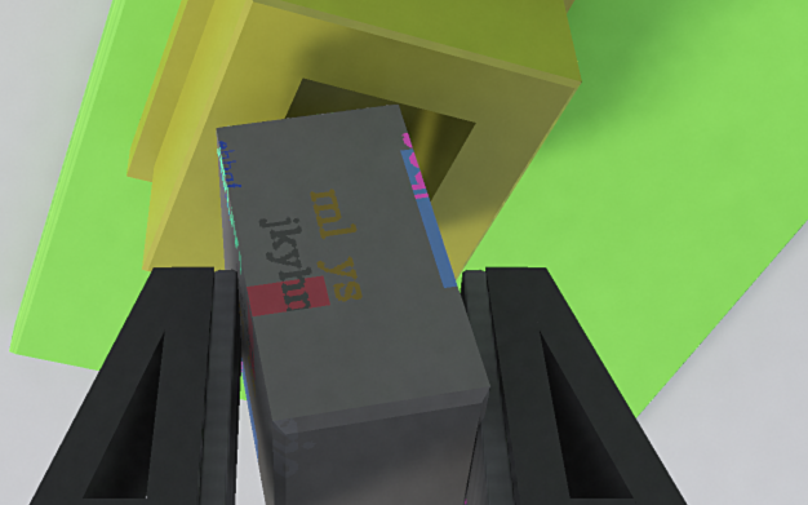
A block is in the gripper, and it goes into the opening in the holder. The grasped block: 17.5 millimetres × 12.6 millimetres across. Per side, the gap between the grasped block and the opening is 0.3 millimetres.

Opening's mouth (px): [347, 185]
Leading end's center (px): [305, 193]
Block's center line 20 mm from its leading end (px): [363, 431]
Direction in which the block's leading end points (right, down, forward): [-0.18, -0.72, 0.67]
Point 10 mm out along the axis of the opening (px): [350, 287]
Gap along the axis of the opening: 2.7 mm
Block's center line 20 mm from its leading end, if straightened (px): [305, 424]
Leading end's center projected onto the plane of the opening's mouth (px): [305, 167]
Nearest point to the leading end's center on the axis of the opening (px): [348, 211]
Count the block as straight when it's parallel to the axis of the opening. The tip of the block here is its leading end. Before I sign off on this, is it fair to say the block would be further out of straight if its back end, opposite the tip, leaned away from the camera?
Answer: Yes
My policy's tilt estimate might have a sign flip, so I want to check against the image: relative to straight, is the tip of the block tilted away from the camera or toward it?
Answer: The tip is tilted toward the camera.
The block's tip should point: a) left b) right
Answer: b
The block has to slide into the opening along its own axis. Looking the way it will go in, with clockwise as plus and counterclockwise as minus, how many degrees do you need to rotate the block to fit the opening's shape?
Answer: +19°
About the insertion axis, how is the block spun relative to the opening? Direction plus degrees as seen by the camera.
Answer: CCW 19°
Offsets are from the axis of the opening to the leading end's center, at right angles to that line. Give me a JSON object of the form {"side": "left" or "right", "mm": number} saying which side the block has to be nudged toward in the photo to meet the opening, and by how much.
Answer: {"side": "right", "mm": 3.1}
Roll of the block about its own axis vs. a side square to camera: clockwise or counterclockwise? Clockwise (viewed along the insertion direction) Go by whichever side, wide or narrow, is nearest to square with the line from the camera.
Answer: Clockwise
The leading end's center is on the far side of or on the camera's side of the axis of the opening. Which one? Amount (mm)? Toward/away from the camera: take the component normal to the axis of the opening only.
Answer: Camera's side, 2.0 mm
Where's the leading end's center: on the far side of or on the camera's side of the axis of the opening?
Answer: Camera's side
